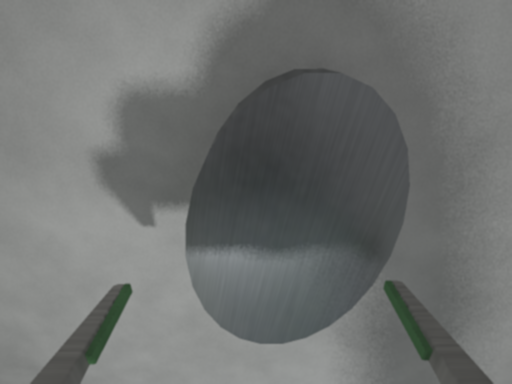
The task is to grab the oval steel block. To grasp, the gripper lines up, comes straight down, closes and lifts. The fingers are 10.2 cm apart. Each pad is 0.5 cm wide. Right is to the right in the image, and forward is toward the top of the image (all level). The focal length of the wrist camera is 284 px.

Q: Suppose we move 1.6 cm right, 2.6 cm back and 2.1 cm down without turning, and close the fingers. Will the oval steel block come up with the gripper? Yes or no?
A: No

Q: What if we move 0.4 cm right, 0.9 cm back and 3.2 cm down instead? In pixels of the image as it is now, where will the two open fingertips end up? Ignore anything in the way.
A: (166, 255) and (362, 252)

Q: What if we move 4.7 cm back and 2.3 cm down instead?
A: (164, 321) and (349, 318)

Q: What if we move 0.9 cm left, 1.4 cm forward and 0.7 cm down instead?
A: (109, 247) and (361, 244)

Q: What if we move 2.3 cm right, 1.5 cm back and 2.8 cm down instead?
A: (202, 268) and (399, 265)

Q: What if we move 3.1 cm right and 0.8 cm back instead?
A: (209, 301) and (453, 298)
